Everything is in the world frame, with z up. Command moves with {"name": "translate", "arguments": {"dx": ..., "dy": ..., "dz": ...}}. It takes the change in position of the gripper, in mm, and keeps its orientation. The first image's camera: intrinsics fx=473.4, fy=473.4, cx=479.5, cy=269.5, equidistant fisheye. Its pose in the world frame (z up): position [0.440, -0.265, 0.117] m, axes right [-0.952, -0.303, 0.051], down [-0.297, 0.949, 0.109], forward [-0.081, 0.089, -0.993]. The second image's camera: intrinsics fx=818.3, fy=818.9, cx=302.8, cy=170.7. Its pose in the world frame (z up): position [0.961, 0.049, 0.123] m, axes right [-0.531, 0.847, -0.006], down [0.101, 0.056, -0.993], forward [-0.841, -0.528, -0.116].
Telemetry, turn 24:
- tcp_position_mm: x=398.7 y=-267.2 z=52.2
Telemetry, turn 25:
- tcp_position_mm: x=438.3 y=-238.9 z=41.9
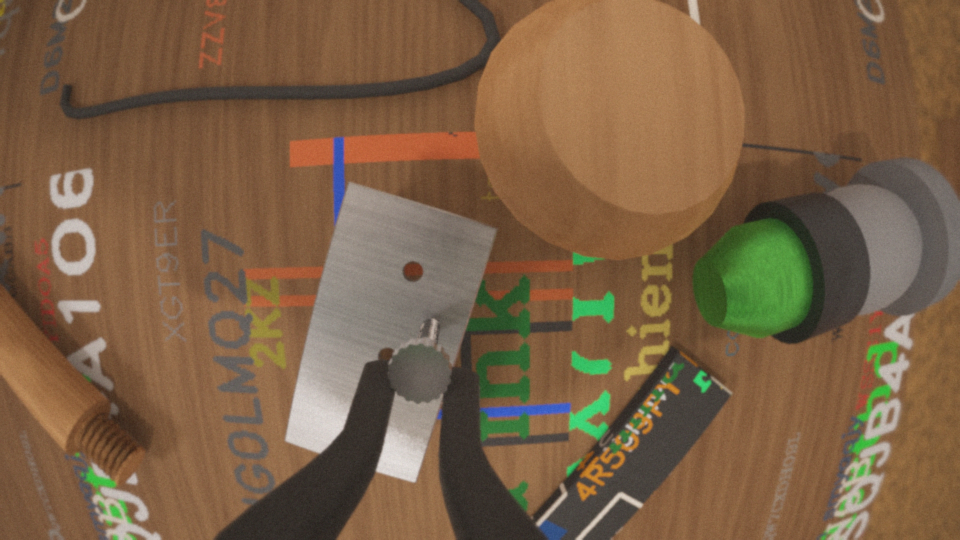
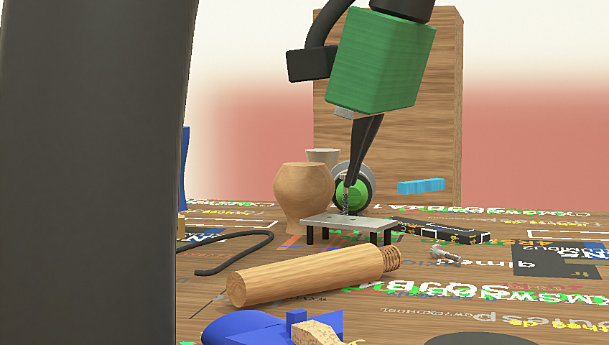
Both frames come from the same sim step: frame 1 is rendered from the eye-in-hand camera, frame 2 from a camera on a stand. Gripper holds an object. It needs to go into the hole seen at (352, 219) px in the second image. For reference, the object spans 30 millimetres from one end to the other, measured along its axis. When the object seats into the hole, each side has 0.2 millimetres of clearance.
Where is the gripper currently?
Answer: x=438.3 y=-238.9 z=41.9

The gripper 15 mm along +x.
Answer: {"name": "translate", "arguments": {"dx": 15.0, "dy": 0.0, "dz": 0.0}}

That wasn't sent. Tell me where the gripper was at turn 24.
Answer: x=398.7 y=-267.2 z=52.2
